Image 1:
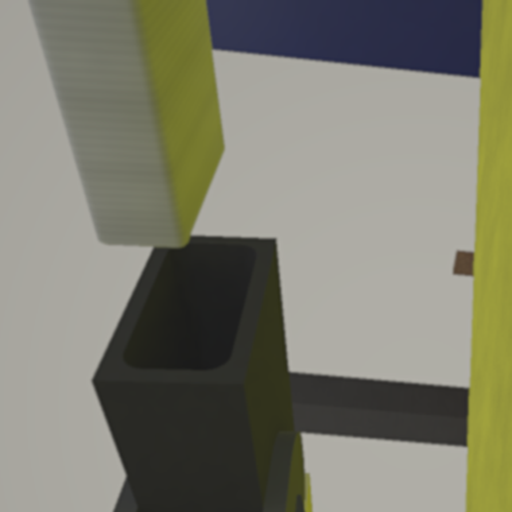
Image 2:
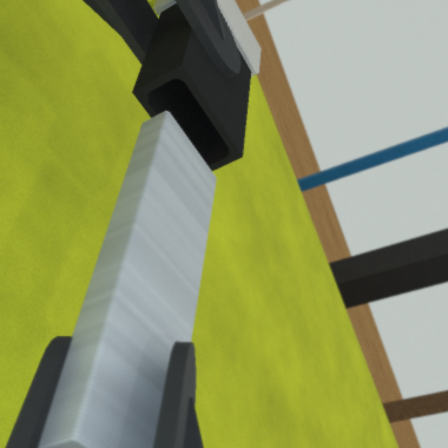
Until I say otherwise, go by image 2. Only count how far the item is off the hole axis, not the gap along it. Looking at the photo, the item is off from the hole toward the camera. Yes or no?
Yes

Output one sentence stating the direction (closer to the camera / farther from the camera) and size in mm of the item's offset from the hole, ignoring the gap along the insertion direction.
The item is 0.9 mm closer to the camera.

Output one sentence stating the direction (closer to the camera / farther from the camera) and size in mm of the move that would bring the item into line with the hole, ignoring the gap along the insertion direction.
Move it 0.9 mm farther from the camera.

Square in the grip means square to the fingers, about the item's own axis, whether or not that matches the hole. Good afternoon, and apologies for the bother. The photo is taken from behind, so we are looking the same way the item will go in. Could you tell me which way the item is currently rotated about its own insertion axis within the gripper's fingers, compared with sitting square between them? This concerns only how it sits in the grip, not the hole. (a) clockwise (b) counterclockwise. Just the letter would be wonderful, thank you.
b

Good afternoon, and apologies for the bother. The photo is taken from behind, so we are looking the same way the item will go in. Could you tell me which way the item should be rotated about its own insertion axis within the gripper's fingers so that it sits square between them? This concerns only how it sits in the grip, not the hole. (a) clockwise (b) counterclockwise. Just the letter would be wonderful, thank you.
a

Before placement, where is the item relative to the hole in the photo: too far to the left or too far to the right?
It's too far to the left.

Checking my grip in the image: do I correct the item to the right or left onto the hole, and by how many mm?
Right, 0.7 mm

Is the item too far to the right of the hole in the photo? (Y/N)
N
